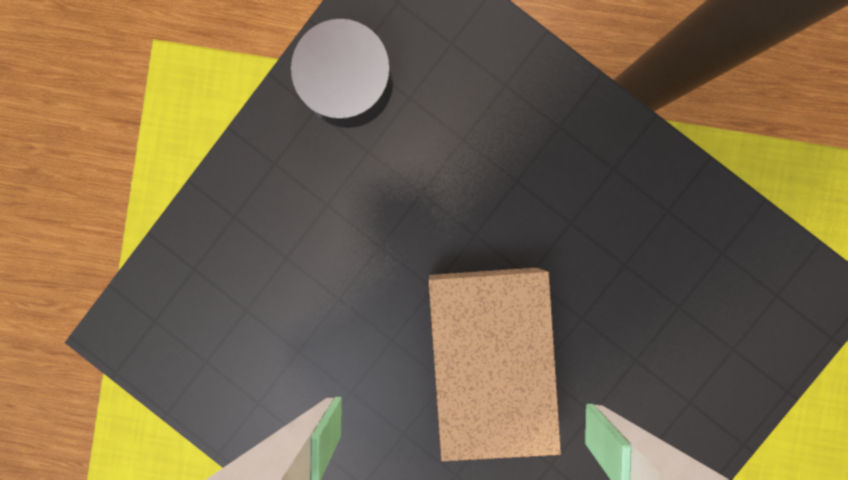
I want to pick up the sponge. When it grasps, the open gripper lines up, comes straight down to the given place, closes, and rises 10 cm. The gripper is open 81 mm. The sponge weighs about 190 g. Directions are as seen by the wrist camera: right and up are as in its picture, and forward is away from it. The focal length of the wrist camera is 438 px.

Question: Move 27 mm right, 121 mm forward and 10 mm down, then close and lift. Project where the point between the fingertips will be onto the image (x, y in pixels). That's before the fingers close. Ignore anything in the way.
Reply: (489, 355)

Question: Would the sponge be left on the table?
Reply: No
